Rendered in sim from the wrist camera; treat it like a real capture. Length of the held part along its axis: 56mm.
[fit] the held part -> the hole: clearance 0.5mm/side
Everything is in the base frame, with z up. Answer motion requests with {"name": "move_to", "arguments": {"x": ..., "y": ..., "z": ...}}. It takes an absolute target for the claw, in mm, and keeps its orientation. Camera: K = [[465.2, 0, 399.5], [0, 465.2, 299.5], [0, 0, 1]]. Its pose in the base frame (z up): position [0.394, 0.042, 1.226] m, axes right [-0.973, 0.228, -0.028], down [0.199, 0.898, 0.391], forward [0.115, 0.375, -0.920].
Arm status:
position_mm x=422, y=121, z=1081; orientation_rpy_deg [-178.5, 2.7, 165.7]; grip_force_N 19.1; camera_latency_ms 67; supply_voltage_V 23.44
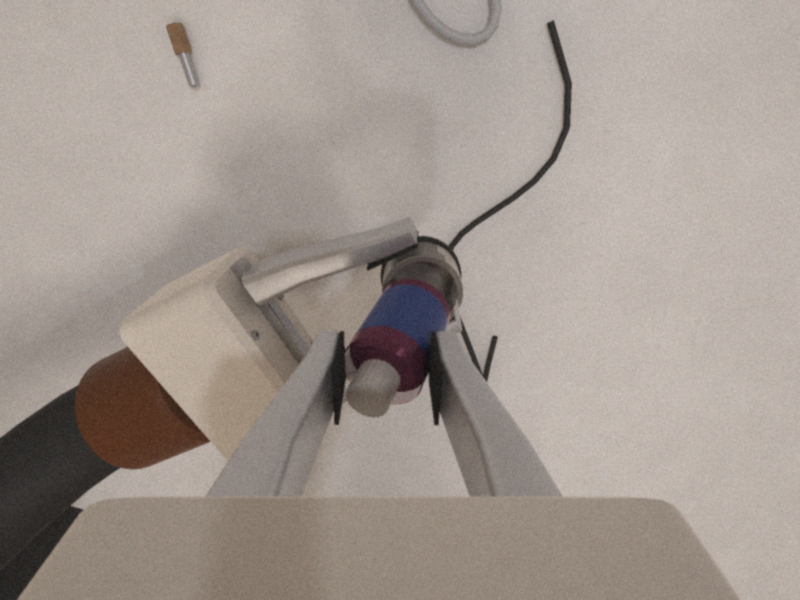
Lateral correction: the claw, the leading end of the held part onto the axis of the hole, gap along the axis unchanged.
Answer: {"name": "move_to", "arguments": {"x": 419, "y": 121, "z": 1081}}
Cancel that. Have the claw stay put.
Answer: {"name": "move_to", "arguments": {"x": 422, "y": 121, "z": 1081}}
